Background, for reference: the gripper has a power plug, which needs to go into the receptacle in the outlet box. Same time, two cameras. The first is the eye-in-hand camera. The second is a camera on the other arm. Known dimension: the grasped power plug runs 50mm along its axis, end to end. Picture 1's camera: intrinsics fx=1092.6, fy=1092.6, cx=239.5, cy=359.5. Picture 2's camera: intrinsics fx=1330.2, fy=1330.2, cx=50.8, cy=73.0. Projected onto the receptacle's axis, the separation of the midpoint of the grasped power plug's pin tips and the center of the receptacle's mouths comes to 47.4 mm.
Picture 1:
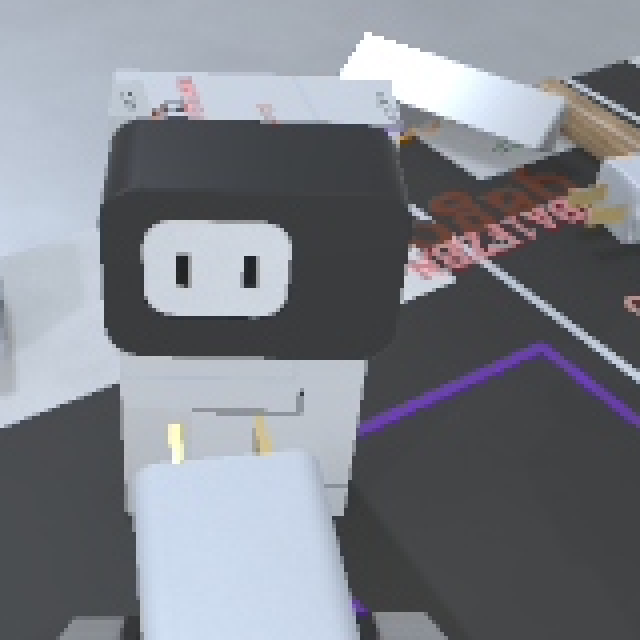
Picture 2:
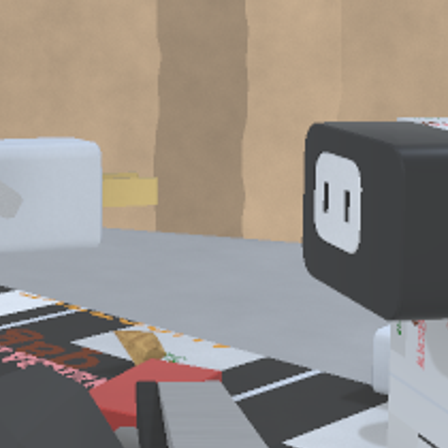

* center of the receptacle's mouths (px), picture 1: [216, 271]
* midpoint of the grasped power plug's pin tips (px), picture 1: [216, 433]
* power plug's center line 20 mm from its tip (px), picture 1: [231, 535]
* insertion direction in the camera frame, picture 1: [-0.01, -0.66, 0.75]
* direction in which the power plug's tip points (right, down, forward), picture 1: [-0.12, -0.66, 0.74]
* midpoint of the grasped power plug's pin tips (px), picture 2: [147, 188]
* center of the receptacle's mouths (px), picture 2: [336, 201]
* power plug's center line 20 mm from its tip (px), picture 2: [66, 191]
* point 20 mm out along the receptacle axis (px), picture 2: [257, 203]
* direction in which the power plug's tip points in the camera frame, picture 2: [0.96, -0.02, 0.29]
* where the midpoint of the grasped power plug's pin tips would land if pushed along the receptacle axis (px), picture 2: [337, 184]
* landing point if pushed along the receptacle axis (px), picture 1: [218, 252]

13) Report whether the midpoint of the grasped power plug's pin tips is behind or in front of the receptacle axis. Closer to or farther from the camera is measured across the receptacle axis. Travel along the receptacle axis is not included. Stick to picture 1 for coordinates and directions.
in front

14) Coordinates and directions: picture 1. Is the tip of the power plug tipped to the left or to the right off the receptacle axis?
left

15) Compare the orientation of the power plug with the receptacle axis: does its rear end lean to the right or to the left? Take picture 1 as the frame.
right
